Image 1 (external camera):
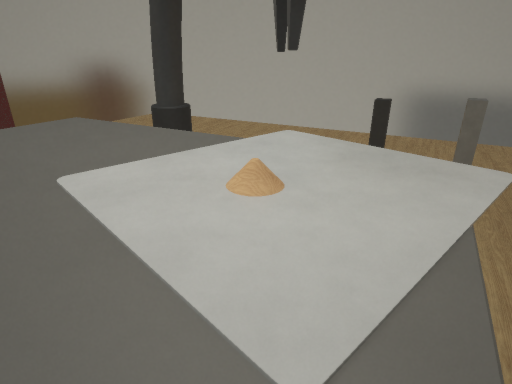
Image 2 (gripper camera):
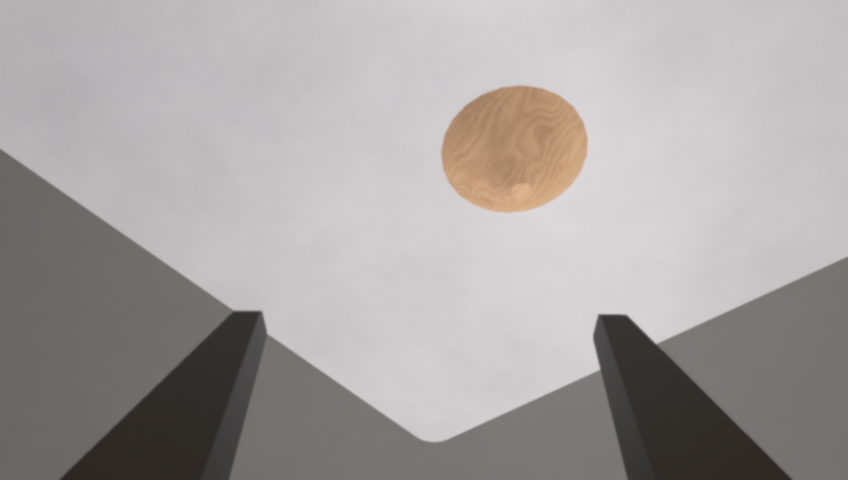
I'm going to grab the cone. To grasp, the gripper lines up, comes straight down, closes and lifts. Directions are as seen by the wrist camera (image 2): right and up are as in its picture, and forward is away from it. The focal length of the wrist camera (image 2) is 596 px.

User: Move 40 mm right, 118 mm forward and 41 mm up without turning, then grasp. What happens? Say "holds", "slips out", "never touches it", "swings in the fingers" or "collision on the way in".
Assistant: slips out

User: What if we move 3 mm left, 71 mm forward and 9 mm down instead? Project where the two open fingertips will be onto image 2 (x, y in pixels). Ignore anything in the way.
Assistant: (313, 317) and (525, 319)

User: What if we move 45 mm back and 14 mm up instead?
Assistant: (177, 264) and (689, 269)
